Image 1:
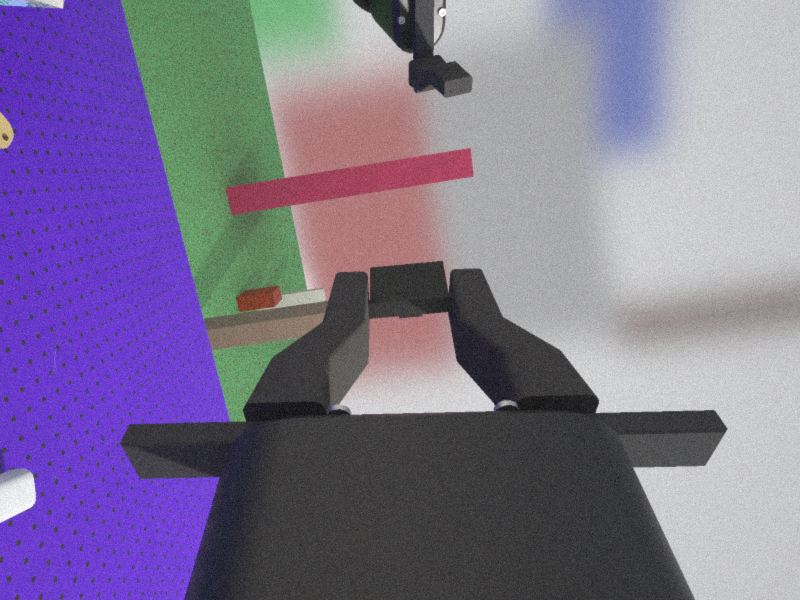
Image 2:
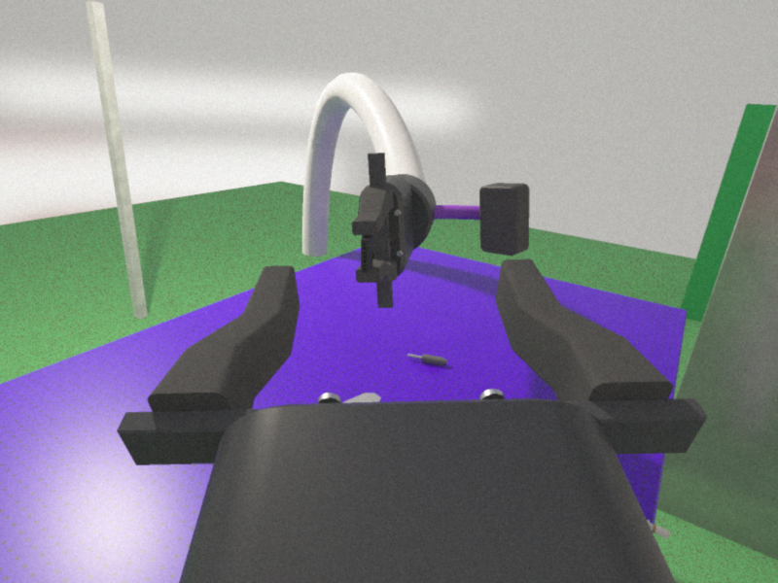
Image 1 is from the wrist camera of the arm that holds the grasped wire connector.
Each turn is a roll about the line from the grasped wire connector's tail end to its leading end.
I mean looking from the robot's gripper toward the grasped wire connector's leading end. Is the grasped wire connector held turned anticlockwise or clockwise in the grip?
anticlockwise

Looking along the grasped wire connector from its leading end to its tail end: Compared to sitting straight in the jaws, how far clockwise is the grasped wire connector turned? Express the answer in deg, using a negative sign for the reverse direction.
+4

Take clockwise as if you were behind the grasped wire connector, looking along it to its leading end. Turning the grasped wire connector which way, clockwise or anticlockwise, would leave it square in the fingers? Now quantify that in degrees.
4 degrees clockwise

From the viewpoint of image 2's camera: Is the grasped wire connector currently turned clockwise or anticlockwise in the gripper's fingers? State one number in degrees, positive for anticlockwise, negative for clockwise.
-4
